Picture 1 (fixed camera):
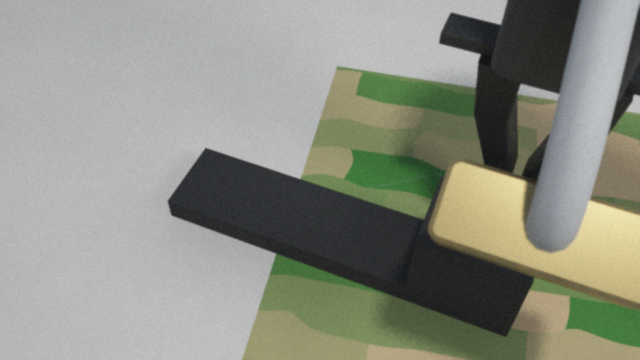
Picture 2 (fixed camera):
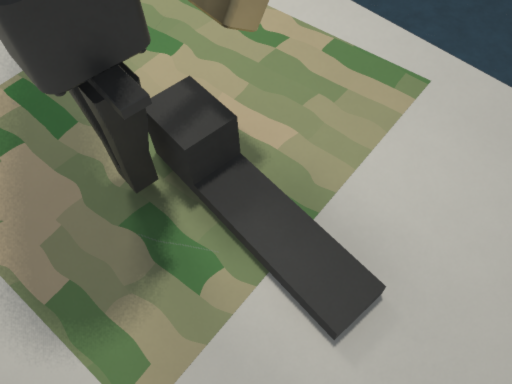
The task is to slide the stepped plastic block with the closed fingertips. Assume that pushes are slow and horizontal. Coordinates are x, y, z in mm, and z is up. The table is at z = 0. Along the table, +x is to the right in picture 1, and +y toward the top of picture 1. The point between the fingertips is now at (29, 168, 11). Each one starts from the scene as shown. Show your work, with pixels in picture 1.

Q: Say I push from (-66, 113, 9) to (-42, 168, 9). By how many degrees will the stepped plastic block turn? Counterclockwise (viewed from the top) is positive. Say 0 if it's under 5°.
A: Center of mass: (399, 240)
Path: (301, 317) to (352, 212)
Looking along the push, its line passes 27 mm left of the center of mass.
Pushing on the left turns it clockwise.
Answer: -31

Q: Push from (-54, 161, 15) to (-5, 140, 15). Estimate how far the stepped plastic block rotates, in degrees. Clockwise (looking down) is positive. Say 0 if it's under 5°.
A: Center of mass: (399, 240)
Path: (327, 216) to (441, 255)
The line of the push goes through the center of mass.
That leaves almost no lever to turn it.
Answer: 0

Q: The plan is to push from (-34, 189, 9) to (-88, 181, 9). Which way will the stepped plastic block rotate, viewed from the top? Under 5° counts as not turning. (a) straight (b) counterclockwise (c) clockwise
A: Center of mass: (399, 240)
Path: (368, 177) to (257, 191)
Looking along the push, its line passes 43 mm right of the center of mass.
Pushing on the right turns it counterclockwise.
Answer: b
